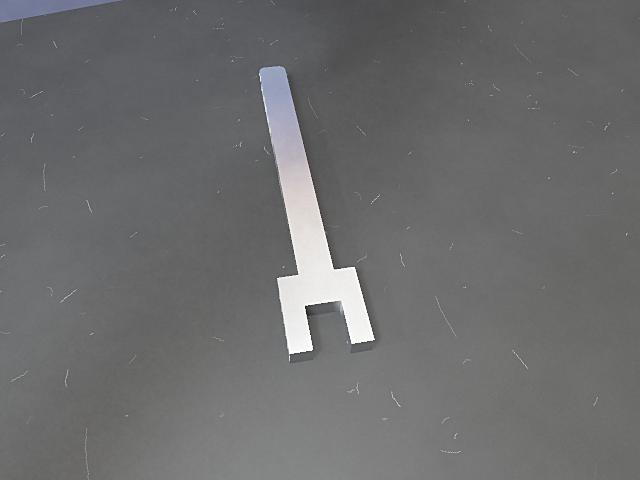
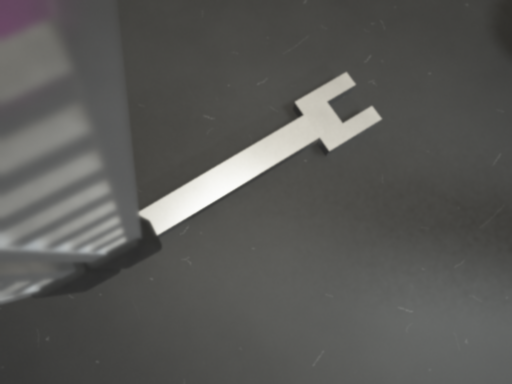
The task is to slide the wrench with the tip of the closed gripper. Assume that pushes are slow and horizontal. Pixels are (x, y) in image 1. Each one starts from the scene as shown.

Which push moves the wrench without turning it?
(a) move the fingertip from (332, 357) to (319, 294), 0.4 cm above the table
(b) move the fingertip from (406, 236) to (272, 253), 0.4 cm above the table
(a)

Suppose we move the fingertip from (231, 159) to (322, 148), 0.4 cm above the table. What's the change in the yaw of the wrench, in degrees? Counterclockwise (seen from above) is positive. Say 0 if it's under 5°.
-19

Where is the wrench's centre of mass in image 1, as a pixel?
(298, 196)
